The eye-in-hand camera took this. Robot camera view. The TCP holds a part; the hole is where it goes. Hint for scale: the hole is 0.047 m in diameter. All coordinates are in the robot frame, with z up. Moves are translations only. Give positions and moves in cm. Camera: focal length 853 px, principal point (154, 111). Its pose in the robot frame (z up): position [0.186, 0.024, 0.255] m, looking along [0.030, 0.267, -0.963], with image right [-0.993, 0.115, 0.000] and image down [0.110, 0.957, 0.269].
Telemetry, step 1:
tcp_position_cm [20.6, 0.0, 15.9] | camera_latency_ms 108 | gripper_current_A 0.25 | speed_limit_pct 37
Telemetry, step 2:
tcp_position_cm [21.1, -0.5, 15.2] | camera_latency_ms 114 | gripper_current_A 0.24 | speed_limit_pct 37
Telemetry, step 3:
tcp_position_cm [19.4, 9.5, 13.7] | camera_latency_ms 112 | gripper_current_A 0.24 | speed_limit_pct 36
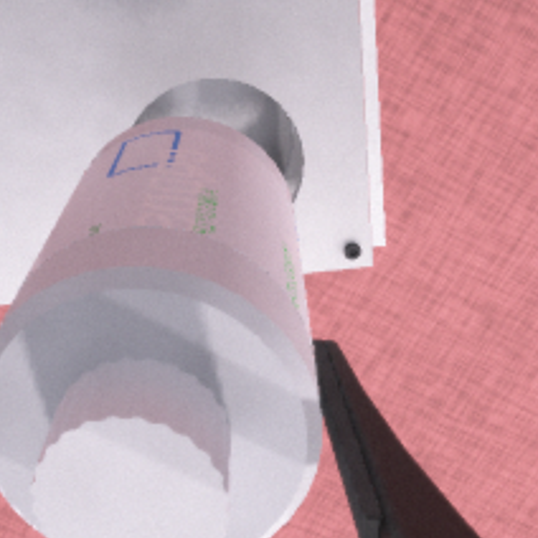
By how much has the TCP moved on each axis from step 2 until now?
[-1.7, 10.0, -1.5]
